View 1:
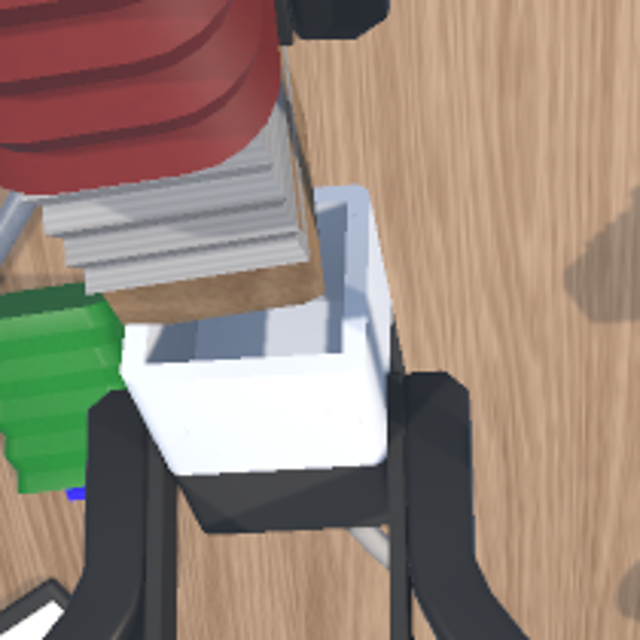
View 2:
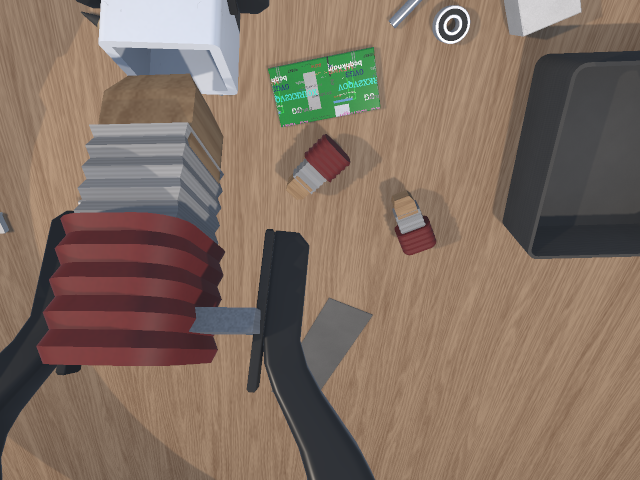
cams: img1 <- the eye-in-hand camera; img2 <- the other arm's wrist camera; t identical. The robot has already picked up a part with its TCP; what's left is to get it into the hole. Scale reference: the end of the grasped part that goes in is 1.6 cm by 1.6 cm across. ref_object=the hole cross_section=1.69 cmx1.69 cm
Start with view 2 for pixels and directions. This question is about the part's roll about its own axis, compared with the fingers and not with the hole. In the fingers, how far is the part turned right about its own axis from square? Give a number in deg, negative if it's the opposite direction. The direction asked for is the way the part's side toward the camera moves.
-6
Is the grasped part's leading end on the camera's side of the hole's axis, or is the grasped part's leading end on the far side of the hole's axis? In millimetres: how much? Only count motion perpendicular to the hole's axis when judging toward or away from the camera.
1.9 mm to the camera's side
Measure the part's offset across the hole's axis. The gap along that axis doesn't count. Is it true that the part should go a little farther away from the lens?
Yes
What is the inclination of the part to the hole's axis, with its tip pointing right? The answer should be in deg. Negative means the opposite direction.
+4
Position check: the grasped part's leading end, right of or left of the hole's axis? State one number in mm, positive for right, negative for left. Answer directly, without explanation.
-0.6
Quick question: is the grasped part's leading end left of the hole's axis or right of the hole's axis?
left
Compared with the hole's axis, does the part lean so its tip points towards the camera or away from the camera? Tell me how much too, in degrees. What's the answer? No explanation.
11° away
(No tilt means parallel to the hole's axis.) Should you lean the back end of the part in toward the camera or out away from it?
away
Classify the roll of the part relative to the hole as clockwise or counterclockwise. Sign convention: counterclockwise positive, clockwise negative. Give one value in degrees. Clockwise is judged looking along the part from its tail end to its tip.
+6
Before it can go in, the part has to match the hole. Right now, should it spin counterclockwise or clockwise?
clockwise
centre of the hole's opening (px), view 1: [248, 280]
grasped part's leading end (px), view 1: [231, 253]
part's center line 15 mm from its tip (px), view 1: [175, 131]
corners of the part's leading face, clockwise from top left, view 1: [159, 203], [291, 183], [305, 304], [169, 324]
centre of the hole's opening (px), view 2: [176, 71]
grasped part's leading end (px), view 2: [171, 93]
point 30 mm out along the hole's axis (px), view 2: [169, 224]
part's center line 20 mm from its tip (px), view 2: [159, 192]
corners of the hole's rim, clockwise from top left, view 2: [112, 47], [209, 50], [228, 91], [148, 88]
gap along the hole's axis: 5.3 mm
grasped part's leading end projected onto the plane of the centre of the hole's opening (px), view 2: [173, 66]
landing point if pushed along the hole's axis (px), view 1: [247, 298]
